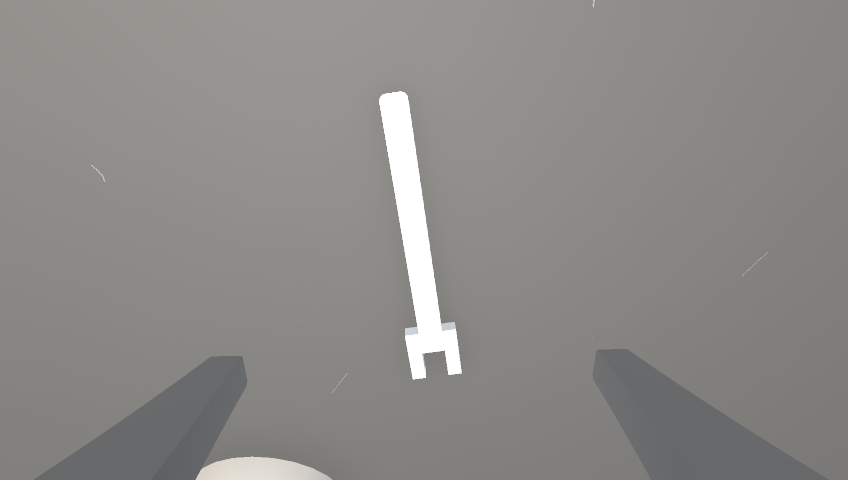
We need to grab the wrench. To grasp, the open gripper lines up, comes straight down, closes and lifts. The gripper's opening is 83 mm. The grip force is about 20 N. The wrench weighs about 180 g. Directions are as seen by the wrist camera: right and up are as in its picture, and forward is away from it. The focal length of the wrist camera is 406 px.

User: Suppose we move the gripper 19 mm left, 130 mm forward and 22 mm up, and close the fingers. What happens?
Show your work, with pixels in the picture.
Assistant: Open fingertips: (314, 255) and (463, 253)
Their height above the table: 11 mm
Way in: clear.
Between the pads: nothing. They close 2 mm short of it.
Answer: The fingers miss it, and close on air.

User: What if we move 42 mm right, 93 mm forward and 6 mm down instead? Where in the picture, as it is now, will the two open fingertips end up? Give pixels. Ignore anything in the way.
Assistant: (422, 319) and (600, 316)

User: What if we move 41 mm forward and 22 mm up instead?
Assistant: (298, 266) and (543, 262)

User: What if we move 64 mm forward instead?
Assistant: (316, 317) and (526, 313)
